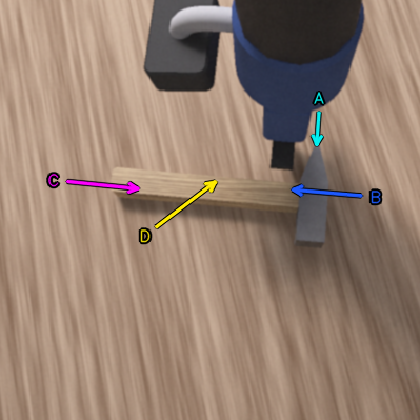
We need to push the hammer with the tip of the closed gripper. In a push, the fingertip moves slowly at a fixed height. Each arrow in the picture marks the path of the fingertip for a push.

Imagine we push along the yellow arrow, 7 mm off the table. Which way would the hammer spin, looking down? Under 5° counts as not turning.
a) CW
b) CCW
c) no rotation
a
